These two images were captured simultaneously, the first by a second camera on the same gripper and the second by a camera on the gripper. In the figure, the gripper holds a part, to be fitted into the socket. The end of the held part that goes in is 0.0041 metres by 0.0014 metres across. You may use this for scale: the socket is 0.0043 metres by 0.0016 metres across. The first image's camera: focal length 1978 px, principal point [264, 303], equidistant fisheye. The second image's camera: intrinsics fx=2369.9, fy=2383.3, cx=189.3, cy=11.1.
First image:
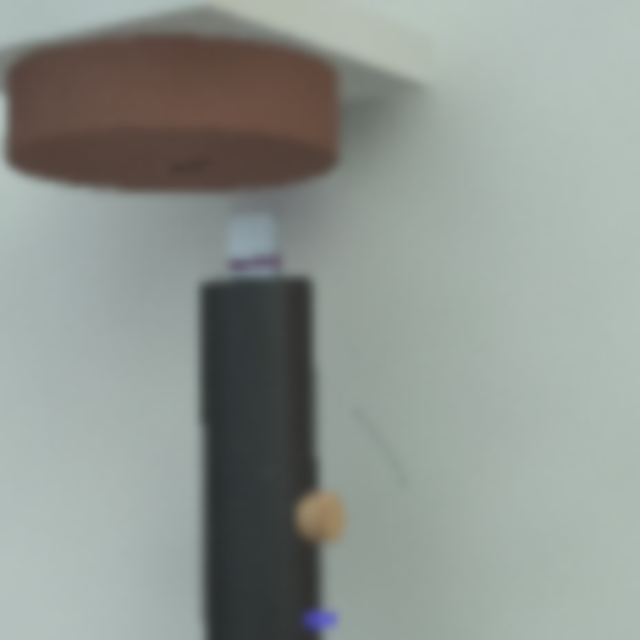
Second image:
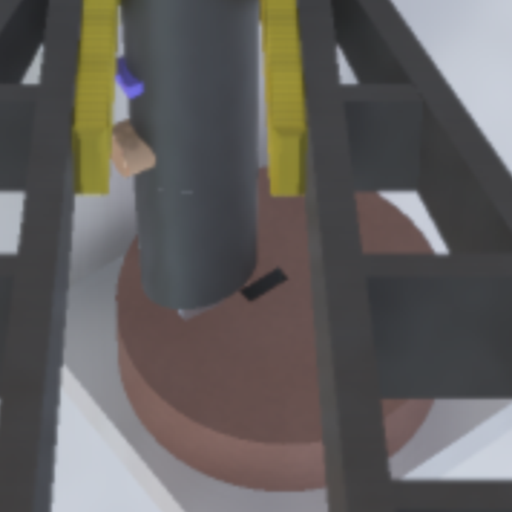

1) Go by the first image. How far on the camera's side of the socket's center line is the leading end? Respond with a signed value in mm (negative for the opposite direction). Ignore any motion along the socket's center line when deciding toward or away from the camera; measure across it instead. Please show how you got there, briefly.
The first image: leading end at [253, 216], socket at [190, 166]
The second image: leading end at [200, 307], socket at [264, 284]
Let g be the gap along the axis, d the offset away from the first image's camera, and s the offset to the right in the first image
s ≈ 5.4 mm
In the first image it looks 4.1 mm out along the axis: 0.98 g + 0.2 d = 4.1
In the second image it looks -2.1 mm out along the axis: 0.58 g + 0.82 d - 0.03 s = -2.1
Solving: g = 5.5 mm, d = -6.2 mm
So: +6.2

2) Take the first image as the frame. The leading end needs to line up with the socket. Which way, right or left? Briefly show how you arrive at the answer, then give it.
Leading end at [253, 216], socket at [190, 166]
Gap along the axis ≈ 5.5 mm
Pushed straight in, it lands at [253, 151]
Its miss has a component of 63.6 px right
Scale that way ≈ 11.8 px/mm
Offset = 63.6 / 11.8 = 5.4 mm
So: Left

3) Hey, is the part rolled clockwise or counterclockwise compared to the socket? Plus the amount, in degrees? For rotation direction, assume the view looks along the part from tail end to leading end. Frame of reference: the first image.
Clockwise, 9 degrees

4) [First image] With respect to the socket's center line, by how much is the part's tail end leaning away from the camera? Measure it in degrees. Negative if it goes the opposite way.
-1
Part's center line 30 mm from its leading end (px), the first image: [261, 581]
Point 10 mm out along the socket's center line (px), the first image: [189, 281]
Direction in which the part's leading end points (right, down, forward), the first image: [-0.02, -0.99, 0.15]
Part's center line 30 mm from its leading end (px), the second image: [193, 77]
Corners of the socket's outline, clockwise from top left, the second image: [238, 290], [278, 266], [289, 278], [249, 303]
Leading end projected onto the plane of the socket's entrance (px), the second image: [200, 344]

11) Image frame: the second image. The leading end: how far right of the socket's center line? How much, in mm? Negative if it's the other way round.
-5.3

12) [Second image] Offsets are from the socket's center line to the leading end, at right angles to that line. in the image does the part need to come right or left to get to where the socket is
right
